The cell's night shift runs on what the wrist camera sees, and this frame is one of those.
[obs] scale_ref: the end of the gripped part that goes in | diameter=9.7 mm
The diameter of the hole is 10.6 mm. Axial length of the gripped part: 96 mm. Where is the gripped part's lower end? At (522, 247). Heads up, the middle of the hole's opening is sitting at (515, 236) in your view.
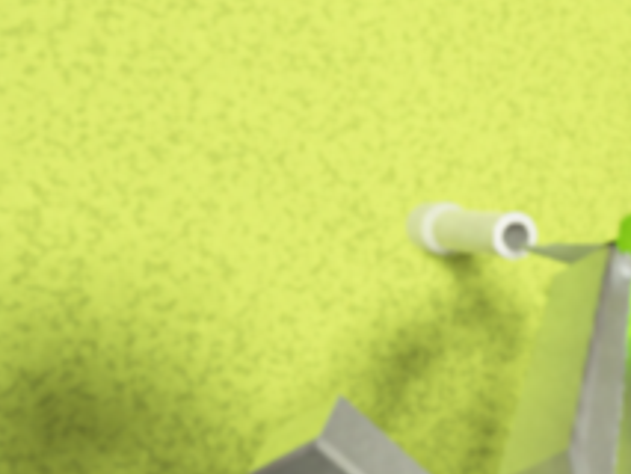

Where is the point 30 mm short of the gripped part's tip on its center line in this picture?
(568, 254)

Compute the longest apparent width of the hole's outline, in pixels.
32 px

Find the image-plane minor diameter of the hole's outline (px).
29 px

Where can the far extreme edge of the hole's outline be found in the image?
(530, 238)

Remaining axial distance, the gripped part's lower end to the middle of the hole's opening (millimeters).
10.6 mm

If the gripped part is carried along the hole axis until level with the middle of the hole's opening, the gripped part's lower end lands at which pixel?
(507, 245)

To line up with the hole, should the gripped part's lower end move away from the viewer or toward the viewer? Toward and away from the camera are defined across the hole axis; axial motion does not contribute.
Away

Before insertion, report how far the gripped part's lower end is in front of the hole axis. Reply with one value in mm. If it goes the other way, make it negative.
2.5
